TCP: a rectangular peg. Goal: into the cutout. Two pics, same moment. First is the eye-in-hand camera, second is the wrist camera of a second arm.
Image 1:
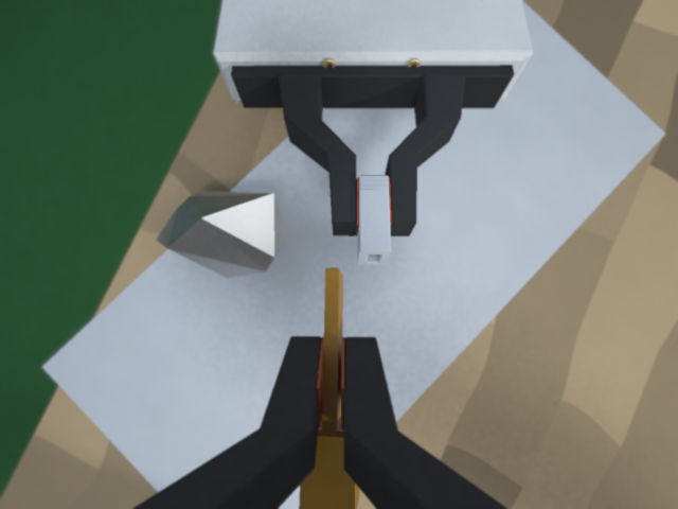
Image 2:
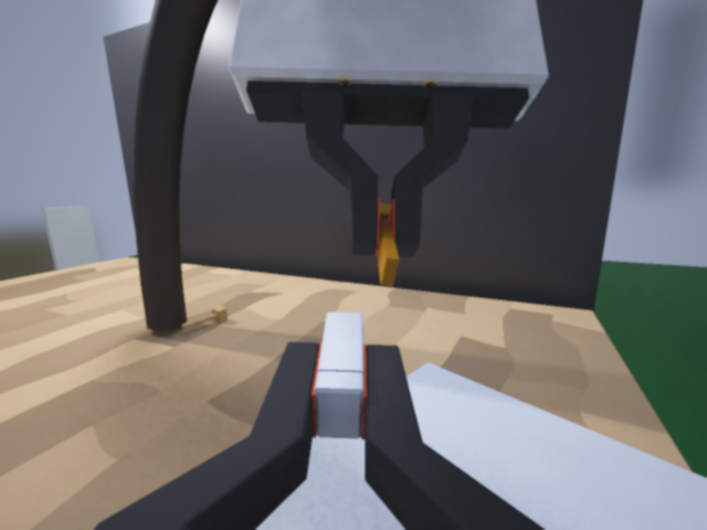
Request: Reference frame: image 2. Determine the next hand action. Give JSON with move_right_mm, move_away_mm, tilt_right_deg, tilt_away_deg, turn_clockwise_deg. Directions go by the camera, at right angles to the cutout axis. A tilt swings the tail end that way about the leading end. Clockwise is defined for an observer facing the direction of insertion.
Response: {"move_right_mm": -14.2, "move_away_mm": 16.0, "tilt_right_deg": 0, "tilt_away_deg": -2, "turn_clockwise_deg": 7}
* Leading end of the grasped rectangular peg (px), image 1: (334, 271)
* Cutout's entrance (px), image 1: (373, 258)
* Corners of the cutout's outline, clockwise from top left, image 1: (368, 254), (380, 254), (378, 262), (366, 262)
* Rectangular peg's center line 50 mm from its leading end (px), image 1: (331, 463)
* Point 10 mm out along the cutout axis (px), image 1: (374, 286)
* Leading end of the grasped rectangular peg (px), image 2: (389, 272)
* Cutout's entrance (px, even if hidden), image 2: (344, 334)
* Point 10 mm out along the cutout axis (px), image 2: (346, 315)
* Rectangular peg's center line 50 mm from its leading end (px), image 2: (380, 222)
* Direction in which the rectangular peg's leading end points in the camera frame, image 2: [-0.02, 0.41, -0.91]
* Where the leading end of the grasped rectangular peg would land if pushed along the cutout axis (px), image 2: (392, 287)
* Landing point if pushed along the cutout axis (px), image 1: (335, 242)
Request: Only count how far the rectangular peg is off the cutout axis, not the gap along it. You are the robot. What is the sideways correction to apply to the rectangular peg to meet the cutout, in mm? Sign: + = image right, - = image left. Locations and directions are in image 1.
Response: +12.5 mm
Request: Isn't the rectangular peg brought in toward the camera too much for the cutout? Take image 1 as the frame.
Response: Yes
